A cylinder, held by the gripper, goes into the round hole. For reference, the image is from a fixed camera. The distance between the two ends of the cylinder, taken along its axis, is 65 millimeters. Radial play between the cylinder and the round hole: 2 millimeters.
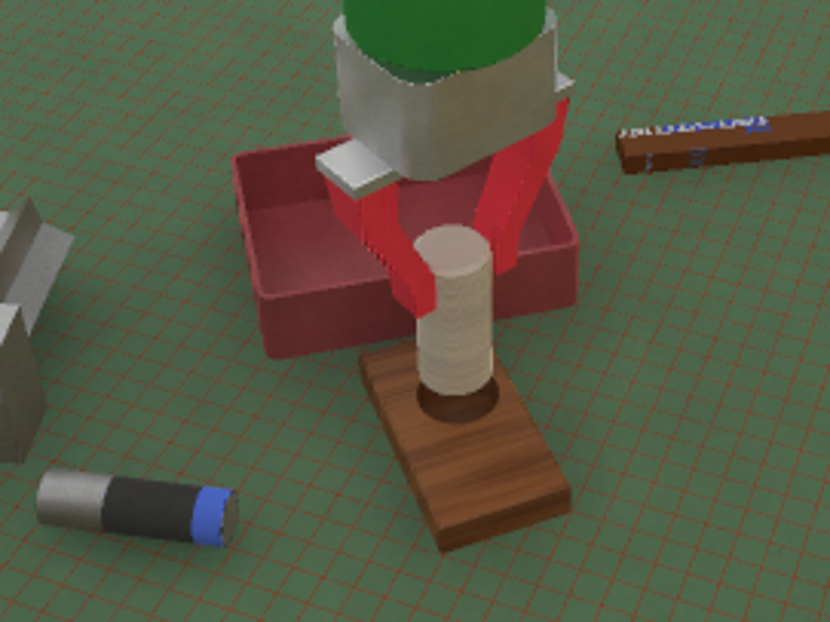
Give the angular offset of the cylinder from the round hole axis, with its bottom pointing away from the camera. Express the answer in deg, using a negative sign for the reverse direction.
0.1

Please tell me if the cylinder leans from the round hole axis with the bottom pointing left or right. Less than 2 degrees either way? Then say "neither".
neither

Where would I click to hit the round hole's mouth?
(458, 393)

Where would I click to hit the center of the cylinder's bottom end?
(455, 372)

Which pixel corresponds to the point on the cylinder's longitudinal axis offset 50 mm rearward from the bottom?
(452, 277)

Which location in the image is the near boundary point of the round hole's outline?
(459, 424)

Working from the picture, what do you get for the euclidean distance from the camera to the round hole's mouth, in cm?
63.0 cm

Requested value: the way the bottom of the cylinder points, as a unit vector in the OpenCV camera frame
[-0.01, 0.77, 0.63]

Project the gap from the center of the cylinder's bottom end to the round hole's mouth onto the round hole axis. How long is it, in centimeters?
1.02 cm

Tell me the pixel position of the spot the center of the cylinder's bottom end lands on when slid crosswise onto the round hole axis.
(457, 375)

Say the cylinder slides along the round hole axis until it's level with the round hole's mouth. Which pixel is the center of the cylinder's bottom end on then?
(456, 391)
